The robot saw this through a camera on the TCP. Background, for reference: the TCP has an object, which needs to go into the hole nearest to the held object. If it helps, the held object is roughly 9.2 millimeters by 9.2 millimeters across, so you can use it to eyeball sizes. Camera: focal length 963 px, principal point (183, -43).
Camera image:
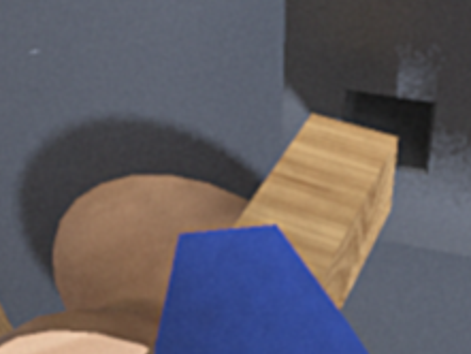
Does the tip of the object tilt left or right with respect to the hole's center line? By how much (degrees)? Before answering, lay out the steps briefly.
Tip at (352, 159)
10 mm back along its center line: (318, 216)
If it were straight, that would be at (337, 224)
The difference has a component of 20.4 px left
At about 10.48 px/mm, that's 20.4 / 10.48 = 1.9 mm
Its rear end leans asin(1.9 / 10) = 11° that way, so its tip points right
Final answer: Right, 11 deg
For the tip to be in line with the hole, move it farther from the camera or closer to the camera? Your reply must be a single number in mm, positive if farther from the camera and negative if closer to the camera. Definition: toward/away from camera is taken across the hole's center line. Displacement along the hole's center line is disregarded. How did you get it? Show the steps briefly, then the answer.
Tip at (352, 159), hole at (385, 132)
Gap along the axis ≈ 8.2 mm
Pushed straight in, it lands at (362, 114)
Its miss has a component of 12.6 px closer to the camera
Scale that way ≈ 7.1 px/mm
Offset = 12.6 / 7.1 = 1.8 mm
Final answer: 1.8
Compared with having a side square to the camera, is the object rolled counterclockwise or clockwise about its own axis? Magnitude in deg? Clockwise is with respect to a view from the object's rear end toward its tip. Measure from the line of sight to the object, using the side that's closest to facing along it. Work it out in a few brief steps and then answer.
Across its tip, its midline runs from (311, 147) to (394, 171)
Square to the camera, that would run from (314, 136) to (390, 183)
So it's rolled about 20° counterclockwise
Final answer: Counterclockwise, 20 deg
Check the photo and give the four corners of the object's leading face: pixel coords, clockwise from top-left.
(313, 112), (398, 135), (391, 206), (309, 181)
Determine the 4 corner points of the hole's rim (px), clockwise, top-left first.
(345, 91), (432, 104), (425, 172), (341, 158)
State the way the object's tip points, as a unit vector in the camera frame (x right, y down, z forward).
[0.47, -0.40, 0.79]
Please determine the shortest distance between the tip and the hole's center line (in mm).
3.4 mm
